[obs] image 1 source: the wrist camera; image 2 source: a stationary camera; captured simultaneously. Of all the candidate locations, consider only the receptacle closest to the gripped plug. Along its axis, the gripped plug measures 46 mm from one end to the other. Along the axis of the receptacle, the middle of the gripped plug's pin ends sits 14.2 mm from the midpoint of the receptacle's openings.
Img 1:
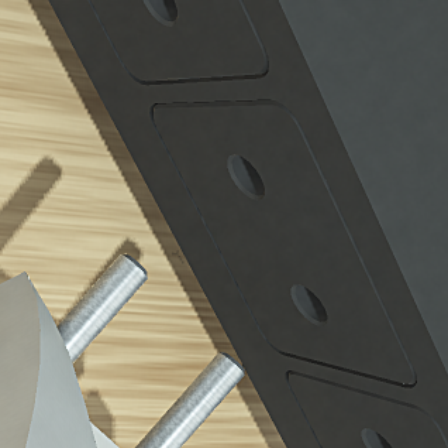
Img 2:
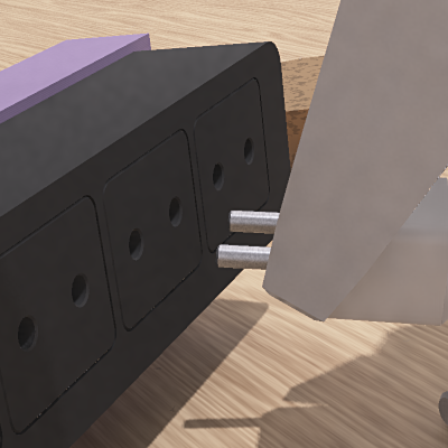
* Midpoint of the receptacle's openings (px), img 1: [278, 243]
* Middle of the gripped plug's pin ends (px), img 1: [186, 313]
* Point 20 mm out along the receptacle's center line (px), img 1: [157, 337]
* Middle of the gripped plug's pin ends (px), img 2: [223, 237]
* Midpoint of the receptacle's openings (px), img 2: [156, 227]
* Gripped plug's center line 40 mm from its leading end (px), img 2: [429, 248]
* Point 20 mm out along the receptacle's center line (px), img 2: [247, 228]
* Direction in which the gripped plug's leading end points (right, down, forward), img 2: [-0.97, -0.08, 0.24]
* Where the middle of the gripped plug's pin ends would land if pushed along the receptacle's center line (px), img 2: [160, 236]
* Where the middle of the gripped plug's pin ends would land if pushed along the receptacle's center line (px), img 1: [270, 247]
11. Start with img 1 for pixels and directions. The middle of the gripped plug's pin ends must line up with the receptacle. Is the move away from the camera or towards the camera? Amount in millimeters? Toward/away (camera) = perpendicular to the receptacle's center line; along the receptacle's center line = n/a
Towards, 2.5 mm
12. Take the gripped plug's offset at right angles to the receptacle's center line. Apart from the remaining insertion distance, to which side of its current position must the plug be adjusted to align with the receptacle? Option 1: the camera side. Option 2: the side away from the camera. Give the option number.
1
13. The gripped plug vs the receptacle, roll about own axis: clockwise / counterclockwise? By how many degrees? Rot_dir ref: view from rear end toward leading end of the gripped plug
0°
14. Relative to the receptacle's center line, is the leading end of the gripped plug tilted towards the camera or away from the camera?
Towards
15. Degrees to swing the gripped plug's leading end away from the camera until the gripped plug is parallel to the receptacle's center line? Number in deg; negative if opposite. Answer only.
14
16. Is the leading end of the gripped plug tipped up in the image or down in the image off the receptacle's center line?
Up
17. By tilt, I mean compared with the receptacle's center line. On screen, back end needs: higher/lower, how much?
Higher, 10°
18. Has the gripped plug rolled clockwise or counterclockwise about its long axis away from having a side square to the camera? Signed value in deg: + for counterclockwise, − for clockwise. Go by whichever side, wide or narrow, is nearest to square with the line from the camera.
-27
